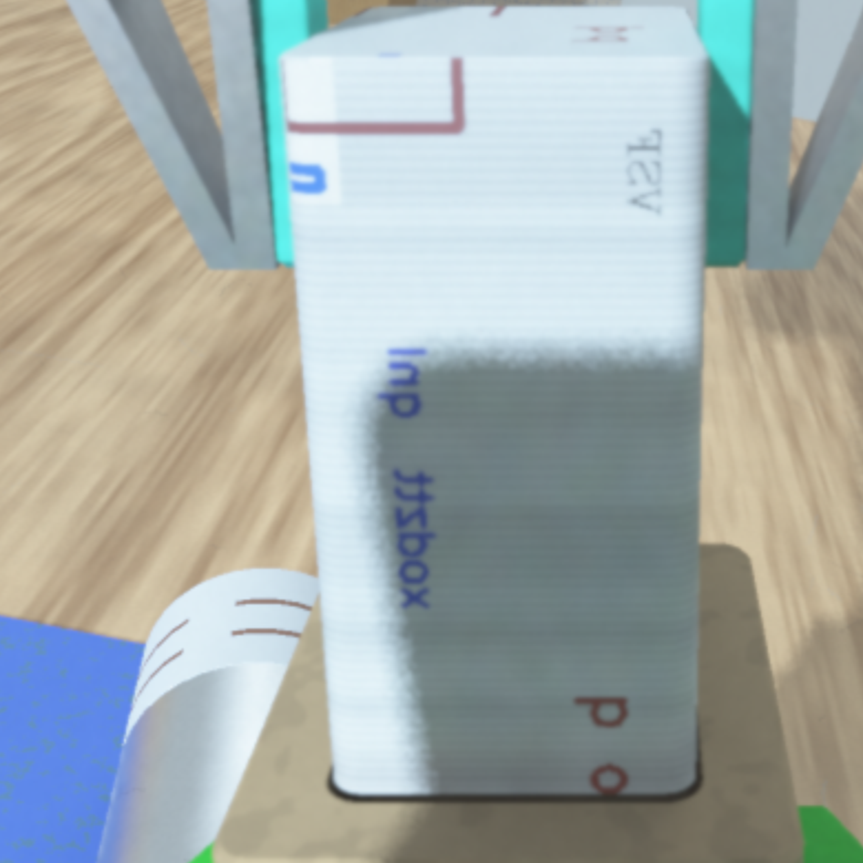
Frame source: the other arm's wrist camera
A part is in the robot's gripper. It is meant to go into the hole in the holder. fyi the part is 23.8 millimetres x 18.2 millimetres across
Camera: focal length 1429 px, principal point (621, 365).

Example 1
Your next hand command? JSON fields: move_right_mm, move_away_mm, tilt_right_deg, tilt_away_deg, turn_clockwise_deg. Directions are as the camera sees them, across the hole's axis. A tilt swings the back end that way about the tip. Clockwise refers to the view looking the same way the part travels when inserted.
{"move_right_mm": 0.0, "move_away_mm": 0.0, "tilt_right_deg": 0, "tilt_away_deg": 0, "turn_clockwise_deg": 0}
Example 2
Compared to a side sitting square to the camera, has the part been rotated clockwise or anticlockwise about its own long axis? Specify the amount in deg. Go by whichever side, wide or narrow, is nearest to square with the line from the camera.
4° clockwise
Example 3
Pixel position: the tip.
(527, 668)
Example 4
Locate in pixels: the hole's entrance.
(527, 670)
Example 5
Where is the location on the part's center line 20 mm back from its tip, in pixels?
(519, 337)
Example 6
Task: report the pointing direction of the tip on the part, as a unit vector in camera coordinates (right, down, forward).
[0.00, 0.95, 0.33]
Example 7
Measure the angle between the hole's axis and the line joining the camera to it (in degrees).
59
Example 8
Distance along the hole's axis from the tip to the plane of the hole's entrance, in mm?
0 mm
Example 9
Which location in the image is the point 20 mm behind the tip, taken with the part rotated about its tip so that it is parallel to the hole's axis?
(519, 337)
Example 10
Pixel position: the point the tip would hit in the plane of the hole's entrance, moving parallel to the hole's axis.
(527, 670)
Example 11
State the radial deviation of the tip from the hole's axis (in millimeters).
0
